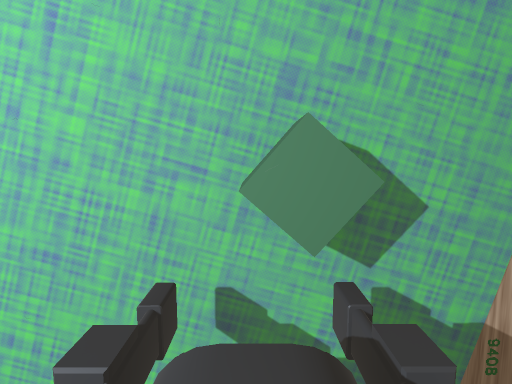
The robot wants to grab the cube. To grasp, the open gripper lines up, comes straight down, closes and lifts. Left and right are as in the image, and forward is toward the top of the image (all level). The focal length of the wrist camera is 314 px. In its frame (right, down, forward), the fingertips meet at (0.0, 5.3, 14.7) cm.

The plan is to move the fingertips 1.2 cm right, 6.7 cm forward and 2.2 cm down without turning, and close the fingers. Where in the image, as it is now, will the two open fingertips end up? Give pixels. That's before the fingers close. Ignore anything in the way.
(207, 161) and (348, 161)

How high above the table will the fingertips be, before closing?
0.9 cm

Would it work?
No
